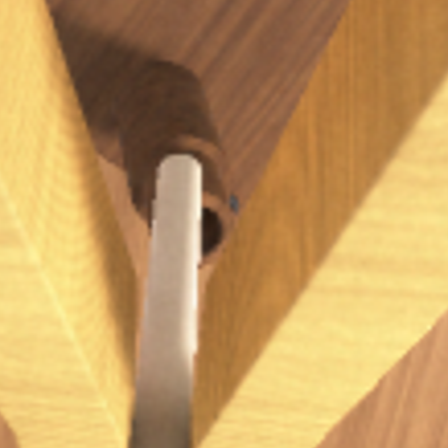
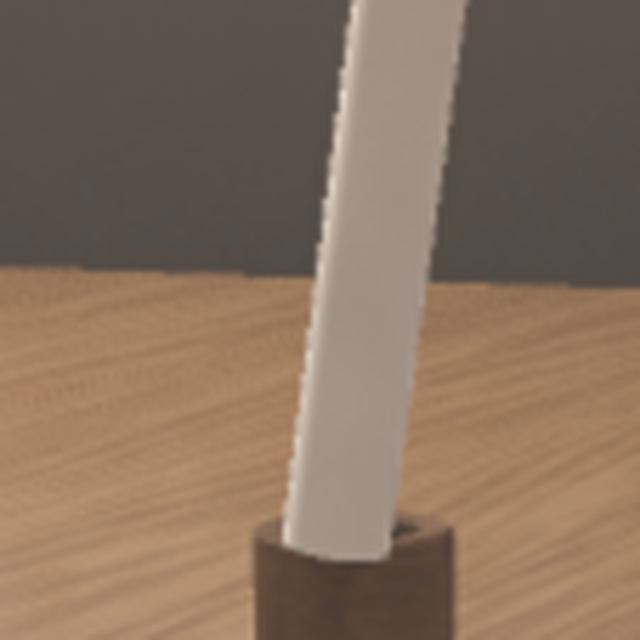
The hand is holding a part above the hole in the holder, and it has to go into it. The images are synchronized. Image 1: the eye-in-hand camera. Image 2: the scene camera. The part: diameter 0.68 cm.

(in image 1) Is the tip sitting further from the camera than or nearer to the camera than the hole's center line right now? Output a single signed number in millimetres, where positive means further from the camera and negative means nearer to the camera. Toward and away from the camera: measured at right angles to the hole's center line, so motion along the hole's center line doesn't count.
-10.7
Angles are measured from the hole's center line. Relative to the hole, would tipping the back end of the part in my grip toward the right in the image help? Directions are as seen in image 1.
Yes
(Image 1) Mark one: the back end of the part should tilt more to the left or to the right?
right
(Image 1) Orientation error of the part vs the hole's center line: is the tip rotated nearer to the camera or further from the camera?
Further
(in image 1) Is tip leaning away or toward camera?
away
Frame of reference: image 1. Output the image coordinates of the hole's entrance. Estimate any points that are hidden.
(194, 232)
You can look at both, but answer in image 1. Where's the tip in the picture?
(180, 174)
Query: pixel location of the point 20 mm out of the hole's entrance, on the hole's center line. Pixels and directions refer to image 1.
(211, 297)
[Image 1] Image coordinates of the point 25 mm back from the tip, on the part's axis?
(174, 254)
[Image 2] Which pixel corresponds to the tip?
(335, 546)
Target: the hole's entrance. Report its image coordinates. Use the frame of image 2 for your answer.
(353, 525)
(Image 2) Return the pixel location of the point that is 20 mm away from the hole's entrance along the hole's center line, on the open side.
(350, 227)
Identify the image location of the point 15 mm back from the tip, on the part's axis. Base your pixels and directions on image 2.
(366, 315)
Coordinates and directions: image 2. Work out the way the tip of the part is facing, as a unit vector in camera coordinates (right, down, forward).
[-0.11, 0.97, 0.23]
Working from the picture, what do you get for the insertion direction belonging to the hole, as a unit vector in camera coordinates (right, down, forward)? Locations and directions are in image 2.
[0.02, 0.99, 0.17]
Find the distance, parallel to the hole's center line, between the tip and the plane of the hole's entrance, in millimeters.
0.7 mm
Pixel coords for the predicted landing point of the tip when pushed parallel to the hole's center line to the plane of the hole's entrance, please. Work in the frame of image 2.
(335, 556)
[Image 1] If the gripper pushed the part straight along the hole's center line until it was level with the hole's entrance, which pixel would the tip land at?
(179, 172)
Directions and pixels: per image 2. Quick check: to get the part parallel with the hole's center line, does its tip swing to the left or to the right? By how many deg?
Right, 8 deg
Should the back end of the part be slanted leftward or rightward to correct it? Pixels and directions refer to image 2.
It should be slanted leftward.
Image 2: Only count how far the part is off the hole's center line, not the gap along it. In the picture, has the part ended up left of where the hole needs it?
Yes
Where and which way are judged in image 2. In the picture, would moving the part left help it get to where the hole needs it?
No
